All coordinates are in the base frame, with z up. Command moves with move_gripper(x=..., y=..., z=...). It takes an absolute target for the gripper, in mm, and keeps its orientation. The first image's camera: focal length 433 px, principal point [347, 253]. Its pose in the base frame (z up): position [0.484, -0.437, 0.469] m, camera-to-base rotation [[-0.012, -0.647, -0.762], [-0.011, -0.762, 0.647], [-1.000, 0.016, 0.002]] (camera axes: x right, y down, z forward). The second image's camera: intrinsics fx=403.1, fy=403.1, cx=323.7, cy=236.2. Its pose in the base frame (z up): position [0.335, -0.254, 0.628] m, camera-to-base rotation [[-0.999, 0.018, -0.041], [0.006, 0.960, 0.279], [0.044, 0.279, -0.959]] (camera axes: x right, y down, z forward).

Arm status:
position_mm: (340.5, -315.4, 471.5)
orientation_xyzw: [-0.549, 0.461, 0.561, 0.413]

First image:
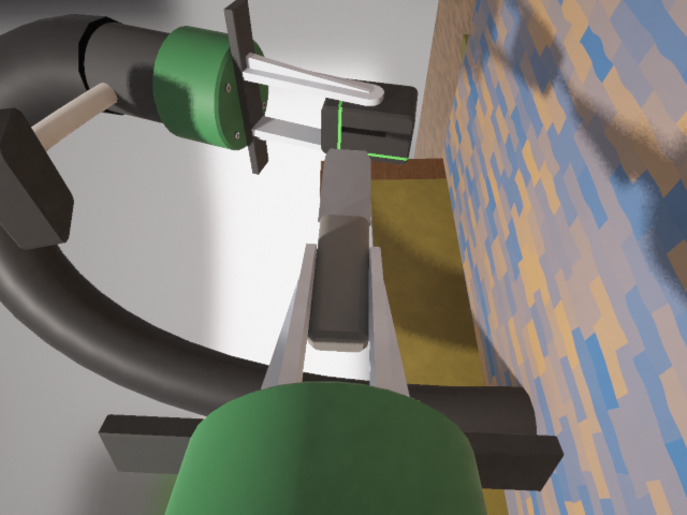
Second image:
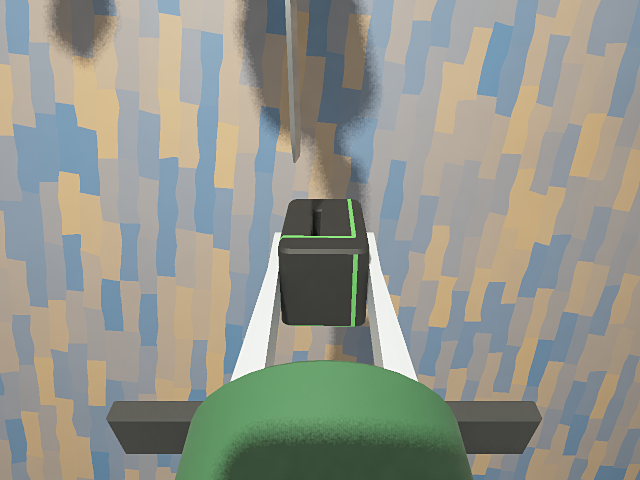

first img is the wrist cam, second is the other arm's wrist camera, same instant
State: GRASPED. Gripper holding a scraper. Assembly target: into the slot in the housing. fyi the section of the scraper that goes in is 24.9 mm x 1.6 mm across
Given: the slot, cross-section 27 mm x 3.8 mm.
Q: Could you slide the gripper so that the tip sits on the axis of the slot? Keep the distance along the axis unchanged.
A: move_gripper(x=333.1, y=-316.2, z=466.7)
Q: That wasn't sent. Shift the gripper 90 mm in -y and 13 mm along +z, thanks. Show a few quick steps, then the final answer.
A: Now at (340.5, -315.4, 471.5)
Move by (0.0, -90.0, 13.0)
x: 340.5 + 0.0 = 340.5
y: -315.4 - 90.0 = -405.4
z: 471.5 + 13.0 = 484.5
Answer: move_gripper(x=340.5, y=-405.4, z=484.5)
